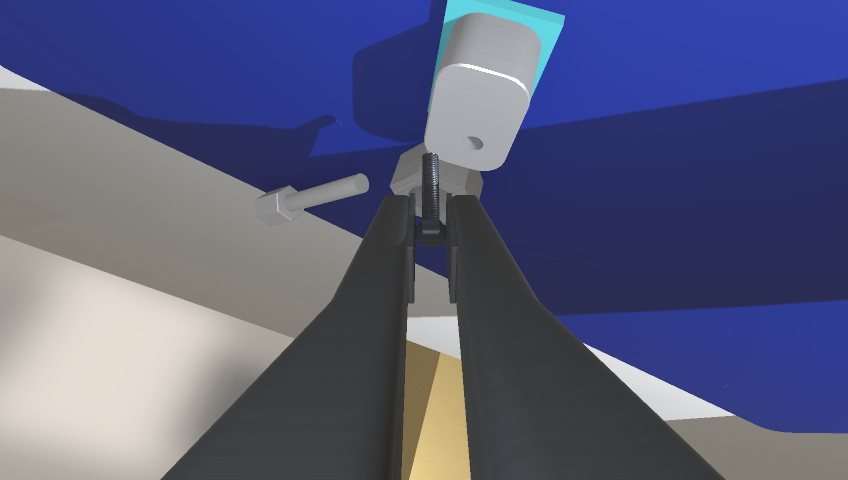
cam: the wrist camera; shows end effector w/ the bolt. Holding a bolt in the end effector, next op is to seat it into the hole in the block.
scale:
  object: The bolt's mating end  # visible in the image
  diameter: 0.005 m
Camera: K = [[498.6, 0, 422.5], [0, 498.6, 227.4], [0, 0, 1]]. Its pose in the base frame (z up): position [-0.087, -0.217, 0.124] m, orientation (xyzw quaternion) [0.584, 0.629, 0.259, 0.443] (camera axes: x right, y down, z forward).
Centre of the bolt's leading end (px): (430, 157)
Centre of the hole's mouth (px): (473, 143)
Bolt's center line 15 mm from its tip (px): (430, 197)
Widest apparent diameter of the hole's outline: 21 px
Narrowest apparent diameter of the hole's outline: 13 px
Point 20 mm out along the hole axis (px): (458, 196)
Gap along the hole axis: 10.2 mm
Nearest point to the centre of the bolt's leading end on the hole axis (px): (465, 169)
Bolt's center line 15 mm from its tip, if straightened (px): (416, 198)
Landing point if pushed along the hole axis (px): (438, 131)
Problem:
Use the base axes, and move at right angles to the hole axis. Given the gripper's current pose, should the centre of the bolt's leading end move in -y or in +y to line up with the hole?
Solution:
+y
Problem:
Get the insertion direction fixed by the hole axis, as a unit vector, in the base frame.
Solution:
[0.00, 0.00, -1.00]
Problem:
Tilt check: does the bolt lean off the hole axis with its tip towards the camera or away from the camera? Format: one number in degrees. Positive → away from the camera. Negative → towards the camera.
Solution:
6
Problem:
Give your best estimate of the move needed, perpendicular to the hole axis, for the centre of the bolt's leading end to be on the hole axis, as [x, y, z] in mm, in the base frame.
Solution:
[3.1, 10.9, 0.0]
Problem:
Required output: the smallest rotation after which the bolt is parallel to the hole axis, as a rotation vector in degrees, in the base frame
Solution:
[15, 3, 0]
